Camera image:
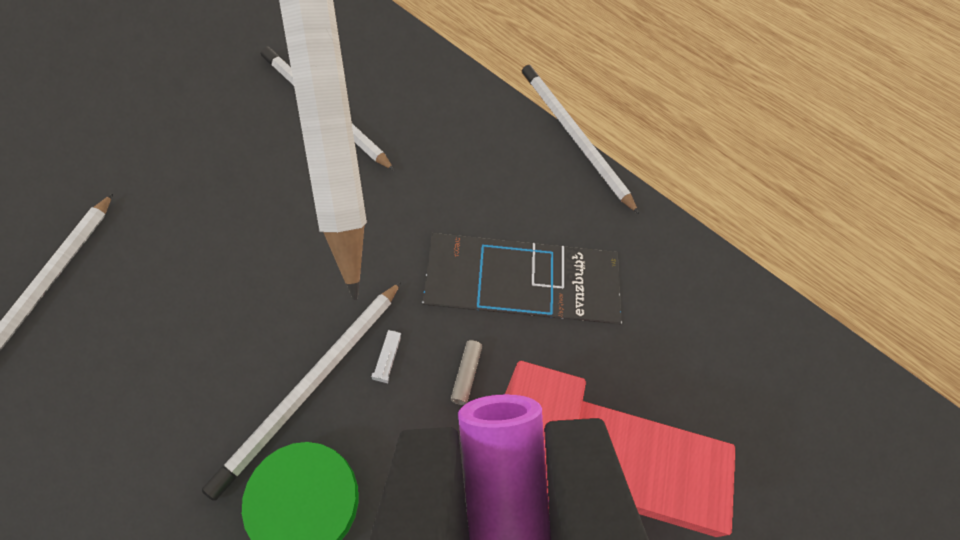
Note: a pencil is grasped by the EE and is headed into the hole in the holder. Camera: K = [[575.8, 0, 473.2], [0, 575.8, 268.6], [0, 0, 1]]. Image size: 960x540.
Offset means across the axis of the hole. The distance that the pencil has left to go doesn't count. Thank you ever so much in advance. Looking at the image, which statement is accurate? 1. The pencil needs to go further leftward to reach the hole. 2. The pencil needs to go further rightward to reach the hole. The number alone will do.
2
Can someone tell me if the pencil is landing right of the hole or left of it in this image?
It's landing left of it.
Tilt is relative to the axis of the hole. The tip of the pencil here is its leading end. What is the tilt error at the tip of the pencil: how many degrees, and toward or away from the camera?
8.7° away from the camera
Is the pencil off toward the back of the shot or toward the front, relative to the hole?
Toward the back
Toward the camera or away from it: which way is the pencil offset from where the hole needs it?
Away
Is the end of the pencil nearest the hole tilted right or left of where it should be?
right
